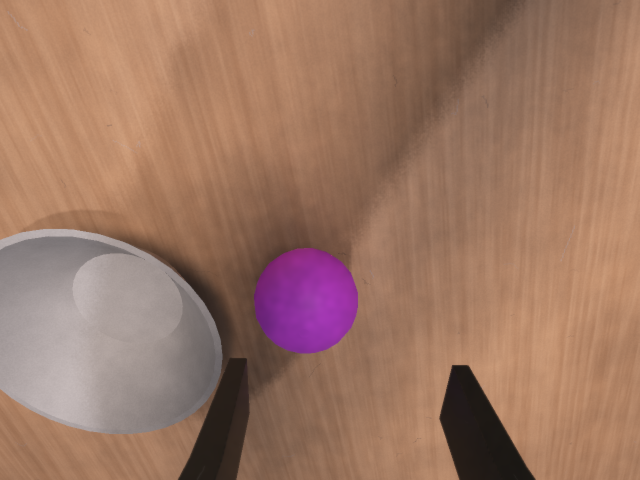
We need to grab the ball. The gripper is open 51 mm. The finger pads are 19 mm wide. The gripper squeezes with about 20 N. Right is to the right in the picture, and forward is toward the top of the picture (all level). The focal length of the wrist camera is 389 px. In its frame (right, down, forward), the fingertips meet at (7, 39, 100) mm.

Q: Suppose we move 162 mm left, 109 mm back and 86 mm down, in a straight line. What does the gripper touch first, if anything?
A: The bowl

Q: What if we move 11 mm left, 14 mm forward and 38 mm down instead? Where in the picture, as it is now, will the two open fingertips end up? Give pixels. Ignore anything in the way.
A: (231, 266) and (385, 271)

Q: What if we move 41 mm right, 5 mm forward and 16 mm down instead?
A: (398, 331) and (573, 337)

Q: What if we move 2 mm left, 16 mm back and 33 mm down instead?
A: (262, 346) and (405, 351)

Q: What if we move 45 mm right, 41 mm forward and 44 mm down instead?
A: (405, 180) and (566, 187)

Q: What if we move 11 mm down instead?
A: (254, 356) and (434, 362)

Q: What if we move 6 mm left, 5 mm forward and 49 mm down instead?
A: (253, 272) and (391, 277)
